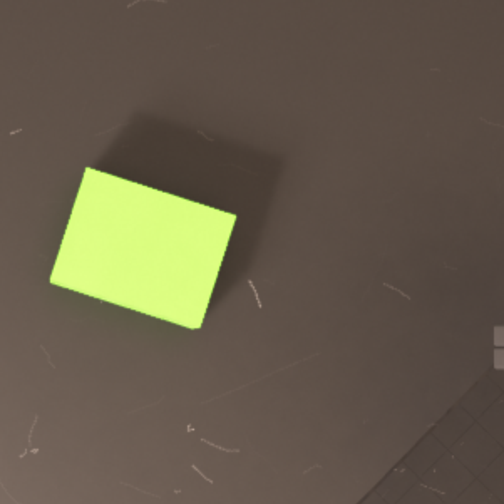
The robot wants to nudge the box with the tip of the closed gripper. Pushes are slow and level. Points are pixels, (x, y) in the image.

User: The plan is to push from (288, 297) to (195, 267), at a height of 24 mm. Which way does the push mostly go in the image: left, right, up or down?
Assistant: left

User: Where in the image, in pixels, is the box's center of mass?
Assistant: (140, 250)

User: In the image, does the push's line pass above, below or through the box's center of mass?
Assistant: Through it

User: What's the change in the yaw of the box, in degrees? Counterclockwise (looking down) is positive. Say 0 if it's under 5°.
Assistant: 0
